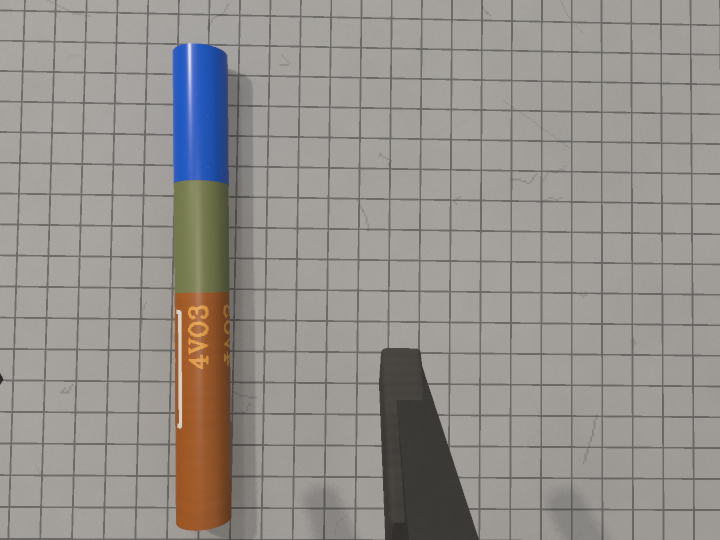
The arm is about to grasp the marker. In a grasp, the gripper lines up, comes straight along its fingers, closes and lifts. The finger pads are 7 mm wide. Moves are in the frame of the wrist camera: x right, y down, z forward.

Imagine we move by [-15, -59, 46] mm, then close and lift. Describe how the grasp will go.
The fingers miss it, and close on air.
